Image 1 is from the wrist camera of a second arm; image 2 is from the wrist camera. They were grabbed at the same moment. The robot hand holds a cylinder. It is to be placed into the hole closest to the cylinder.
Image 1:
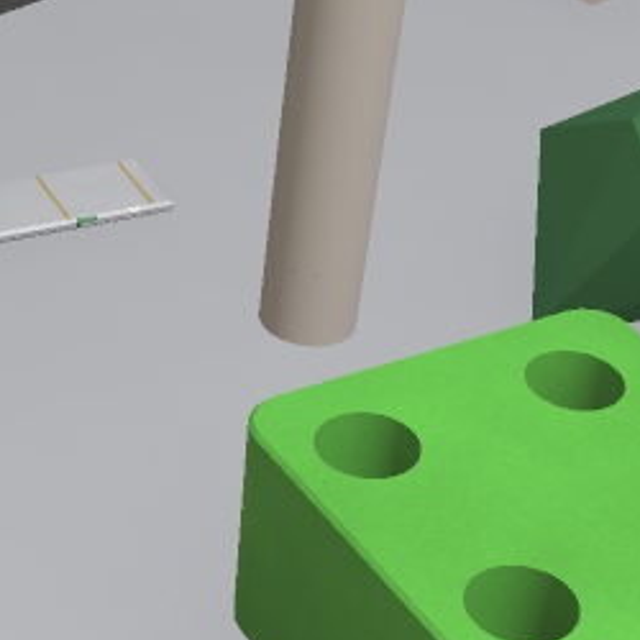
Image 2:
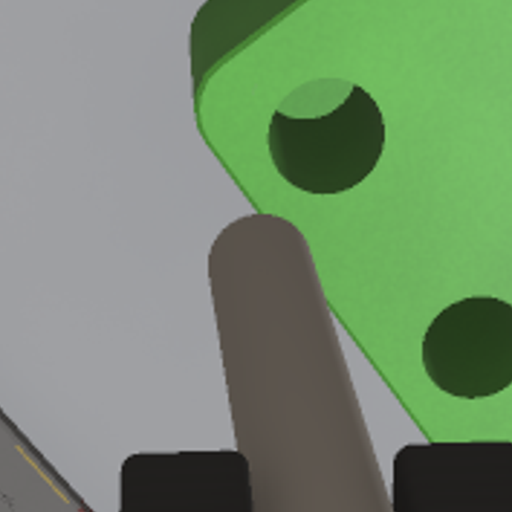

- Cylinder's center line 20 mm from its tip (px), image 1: (327,167)
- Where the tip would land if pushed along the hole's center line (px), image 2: (250,198)
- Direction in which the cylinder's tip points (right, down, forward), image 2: [-0.05, -0.52, 0.86]
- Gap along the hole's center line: 23.1 mm
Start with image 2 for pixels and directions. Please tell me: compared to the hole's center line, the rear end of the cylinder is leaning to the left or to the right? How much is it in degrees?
2 deg right
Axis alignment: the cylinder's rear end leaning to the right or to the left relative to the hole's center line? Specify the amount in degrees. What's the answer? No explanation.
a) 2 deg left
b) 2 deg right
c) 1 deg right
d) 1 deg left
b
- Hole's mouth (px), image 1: (367,444)
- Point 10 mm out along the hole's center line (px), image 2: (333,162)
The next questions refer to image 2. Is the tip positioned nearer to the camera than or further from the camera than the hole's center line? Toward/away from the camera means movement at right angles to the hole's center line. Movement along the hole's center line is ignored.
Further
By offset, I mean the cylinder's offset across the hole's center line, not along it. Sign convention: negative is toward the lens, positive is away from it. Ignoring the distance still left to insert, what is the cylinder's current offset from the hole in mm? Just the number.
5.2
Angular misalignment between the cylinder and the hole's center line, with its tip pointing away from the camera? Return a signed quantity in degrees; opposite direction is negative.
1
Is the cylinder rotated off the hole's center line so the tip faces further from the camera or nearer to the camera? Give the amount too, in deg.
1 deg further
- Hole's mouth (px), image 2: (326,137)
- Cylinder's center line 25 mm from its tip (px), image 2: (279,347)
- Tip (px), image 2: (259,264)
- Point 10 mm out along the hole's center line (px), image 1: (375,382)
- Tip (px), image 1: (307,319)
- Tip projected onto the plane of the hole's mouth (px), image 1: (292,471)
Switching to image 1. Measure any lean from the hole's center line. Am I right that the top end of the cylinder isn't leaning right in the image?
No
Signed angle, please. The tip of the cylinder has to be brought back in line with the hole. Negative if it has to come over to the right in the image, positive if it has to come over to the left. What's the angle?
-2°
